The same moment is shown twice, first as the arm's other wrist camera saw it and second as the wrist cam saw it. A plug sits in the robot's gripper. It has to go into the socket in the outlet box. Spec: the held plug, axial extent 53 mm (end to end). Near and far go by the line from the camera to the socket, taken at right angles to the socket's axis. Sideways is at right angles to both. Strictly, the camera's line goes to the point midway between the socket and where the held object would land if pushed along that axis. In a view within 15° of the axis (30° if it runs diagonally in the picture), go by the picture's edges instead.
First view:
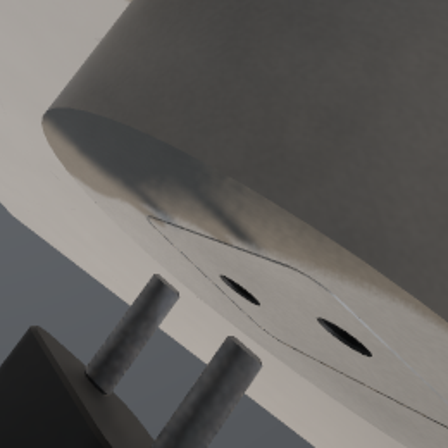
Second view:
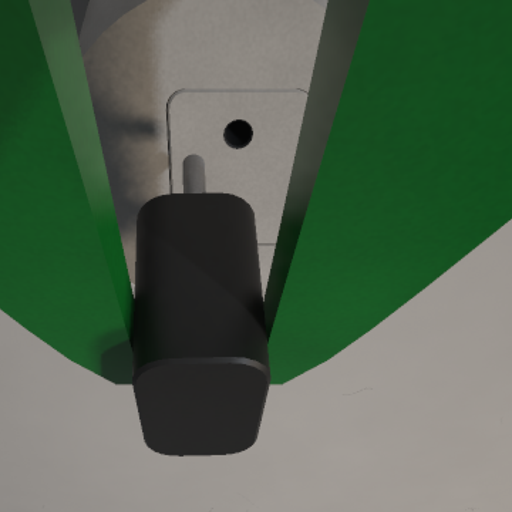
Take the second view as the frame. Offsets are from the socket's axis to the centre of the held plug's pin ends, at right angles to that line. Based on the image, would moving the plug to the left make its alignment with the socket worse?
Yes
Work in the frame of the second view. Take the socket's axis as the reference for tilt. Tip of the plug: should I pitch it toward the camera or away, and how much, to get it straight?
Away, 8°
